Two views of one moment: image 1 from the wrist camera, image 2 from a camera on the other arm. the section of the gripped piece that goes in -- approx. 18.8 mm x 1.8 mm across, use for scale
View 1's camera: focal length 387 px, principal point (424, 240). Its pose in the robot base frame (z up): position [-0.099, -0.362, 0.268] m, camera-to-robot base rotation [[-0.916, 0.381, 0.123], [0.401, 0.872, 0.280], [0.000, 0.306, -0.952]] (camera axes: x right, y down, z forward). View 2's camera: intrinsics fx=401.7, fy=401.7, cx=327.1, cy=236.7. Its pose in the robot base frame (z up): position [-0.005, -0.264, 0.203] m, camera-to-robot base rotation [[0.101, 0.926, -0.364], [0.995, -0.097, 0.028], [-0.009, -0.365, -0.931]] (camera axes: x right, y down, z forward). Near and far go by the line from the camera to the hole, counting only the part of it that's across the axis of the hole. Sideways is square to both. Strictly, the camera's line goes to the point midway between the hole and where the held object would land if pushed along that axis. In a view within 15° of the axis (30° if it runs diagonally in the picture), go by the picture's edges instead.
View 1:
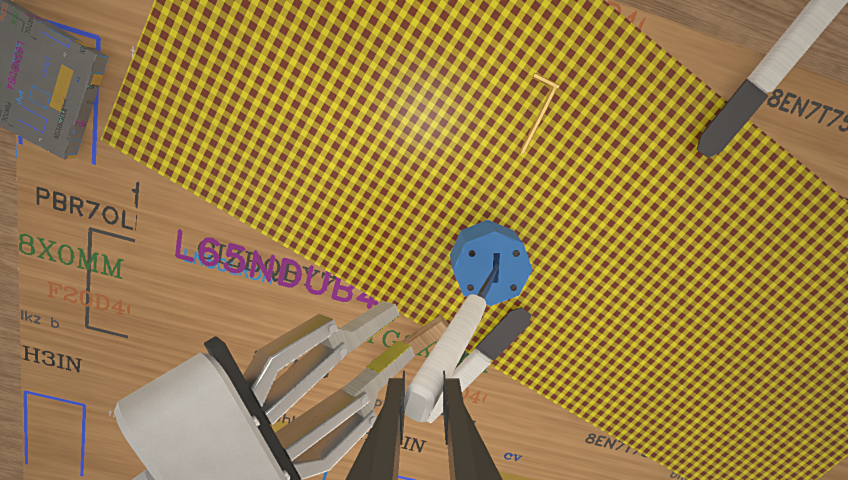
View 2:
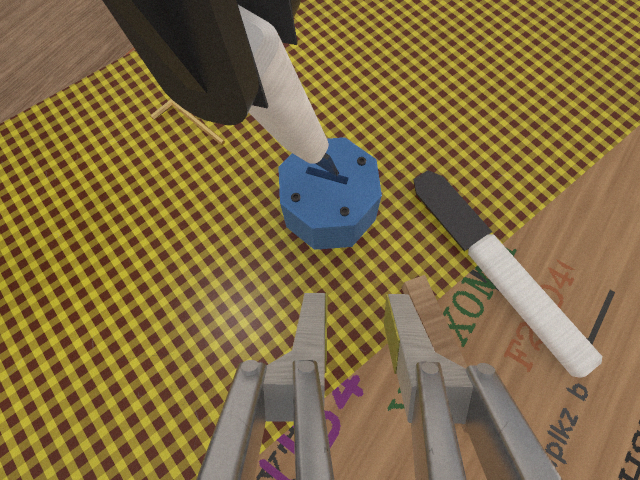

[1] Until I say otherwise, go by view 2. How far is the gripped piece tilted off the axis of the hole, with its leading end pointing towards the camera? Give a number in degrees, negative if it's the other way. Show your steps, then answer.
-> Leading end at (322, 167)
50 mm back along its center line: (304, 142)
If it were straight, that would be at (319, 91)
The difference has a component of 43.8 px closer to the camera
At about 2.38 px/mm, that's 43.8 / 2.38 = 18.4 mm
Its back end leans asin(18.4 / 50) = 22° that way, so its leading end points farther from the camera
=> -22
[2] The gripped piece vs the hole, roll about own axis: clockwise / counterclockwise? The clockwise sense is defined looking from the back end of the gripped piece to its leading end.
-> Clockwise
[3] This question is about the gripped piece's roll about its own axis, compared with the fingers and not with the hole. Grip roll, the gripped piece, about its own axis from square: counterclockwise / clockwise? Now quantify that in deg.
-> 15° clockwise
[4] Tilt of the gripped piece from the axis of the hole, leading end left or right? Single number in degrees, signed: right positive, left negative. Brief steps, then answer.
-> Leading end at (322, 167)
50 mm back along its center line: (304, 142)
If it were straight, that would be at (319, 91)
The difference has a component of 15.9 px left
At about 2.9 px/mm, that's 15.9 / 2.9 = 5.5 mm
Its back end leans asin(5.5 / 50) = 6° that way, so its leading end points right
=> 6
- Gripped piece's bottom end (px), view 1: (495, 272)
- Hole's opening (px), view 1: (495, 268)
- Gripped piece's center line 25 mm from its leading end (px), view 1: (485, 288)
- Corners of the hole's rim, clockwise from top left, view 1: (493, 252), (500, 252), (498, 282), (491, 282)
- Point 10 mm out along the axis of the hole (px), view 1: (498, 274)
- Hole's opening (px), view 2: (327, 175)
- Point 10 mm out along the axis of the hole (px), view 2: (326, 164)
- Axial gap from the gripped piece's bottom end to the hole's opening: 10.6 mm
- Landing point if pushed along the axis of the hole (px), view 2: (322, 178)
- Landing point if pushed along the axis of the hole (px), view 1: (492, 266)
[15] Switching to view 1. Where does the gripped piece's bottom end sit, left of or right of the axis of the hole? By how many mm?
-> 1.4 mm left
